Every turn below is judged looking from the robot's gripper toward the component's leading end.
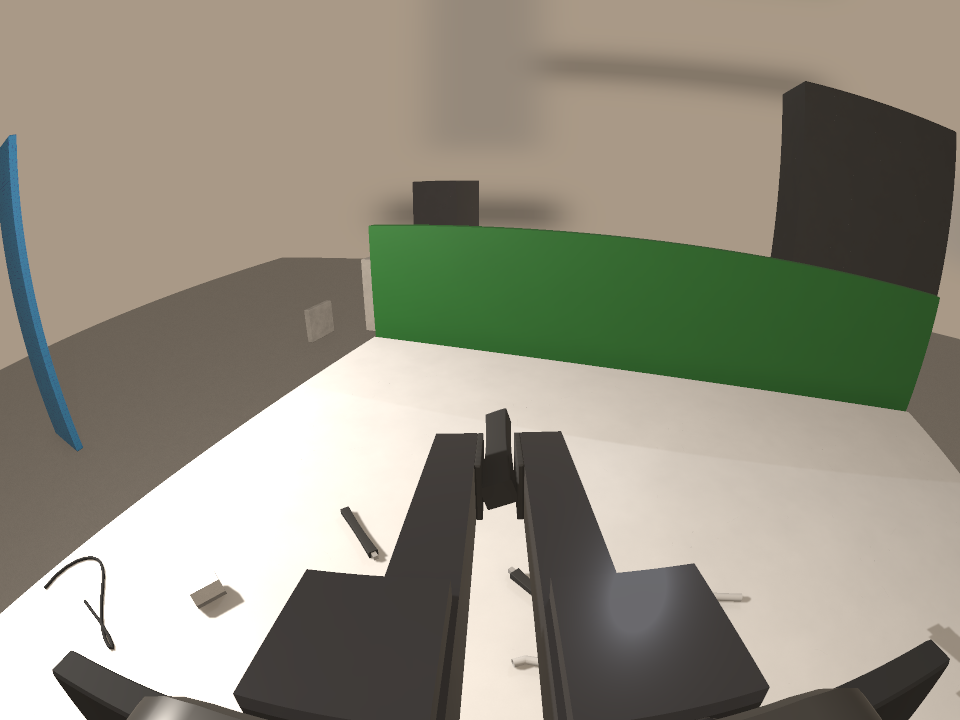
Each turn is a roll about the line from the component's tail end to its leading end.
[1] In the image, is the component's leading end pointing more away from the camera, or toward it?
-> Away
